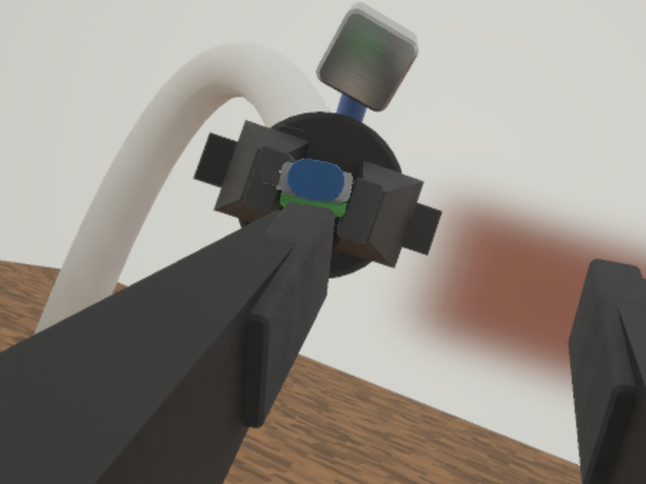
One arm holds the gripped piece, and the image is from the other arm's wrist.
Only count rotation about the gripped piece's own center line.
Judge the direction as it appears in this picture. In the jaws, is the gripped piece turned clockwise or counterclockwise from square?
counterclockwise

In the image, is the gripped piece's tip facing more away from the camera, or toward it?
toward

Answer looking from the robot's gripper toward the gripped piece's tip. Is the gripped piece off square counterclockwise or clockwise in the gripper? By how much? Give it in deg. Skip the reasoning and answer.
9° clockwise
